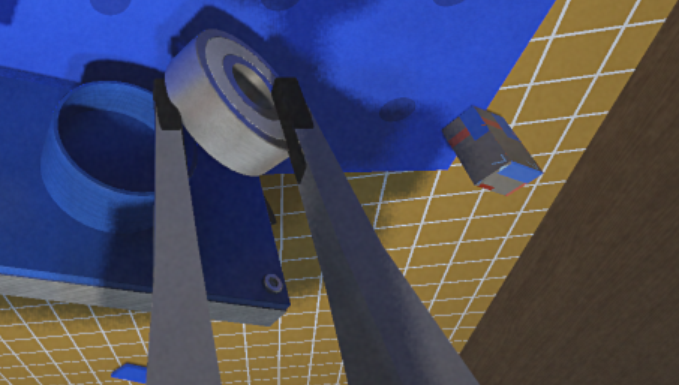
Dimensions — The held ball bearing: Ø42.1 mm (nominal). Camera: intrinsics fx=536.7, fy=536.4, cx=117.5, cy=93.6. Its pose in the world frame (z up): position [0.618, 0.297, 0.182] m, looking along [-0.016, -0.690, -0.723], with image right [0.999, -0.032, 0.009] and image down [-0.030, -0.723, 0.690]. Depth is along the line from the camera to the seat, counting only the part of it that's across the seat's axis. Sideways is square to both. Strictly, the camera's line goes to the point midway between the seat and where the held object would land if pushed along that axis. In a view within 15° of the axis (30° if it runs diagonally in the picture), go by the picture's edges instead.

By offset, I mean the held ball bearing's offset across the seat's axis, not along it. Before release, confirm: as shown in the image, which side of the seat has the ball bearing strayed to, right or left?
Right
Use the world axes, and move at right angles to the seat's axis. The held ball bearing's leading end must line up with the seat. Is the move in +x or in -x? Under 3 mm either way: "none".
-x
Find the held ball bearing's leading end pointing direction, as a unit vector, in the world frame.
[-0.62, -0.79, 0.00]
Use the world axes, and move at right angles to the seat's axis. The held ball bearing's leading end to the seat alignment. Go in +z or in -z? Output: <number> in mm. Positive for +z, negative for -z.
-1
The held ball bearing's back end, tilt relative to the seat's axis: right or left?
Right
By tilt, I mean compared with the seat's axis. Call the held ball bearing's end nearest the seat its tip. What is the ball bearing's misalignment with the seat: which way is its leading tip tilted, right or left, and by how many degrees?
Left, 18 degrees
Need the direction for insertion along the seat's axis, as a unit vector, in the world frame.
[-0.31, -0.95, 0.00]
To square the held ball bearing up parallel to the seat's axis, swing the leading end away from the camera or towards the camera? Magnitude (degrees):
8 degrees away
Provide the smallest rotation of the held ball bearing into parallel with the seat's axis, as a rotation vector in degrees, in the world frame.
[0, 0, 20]
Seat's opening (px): (127, 133)
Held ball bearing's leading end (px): (220, 112)
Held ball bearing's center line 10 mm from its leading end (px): (245, 92)
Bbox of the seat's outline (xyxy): [57, 83, 193, 192]
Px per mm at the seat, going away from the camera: 2.3
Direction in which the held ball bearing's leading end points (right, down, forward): [-0.59, 0.59, 0.55]
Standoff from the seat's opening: 16 mm
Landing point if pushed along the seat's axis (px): (199, 148)
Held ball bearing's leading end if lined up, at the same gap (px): (143, 95)
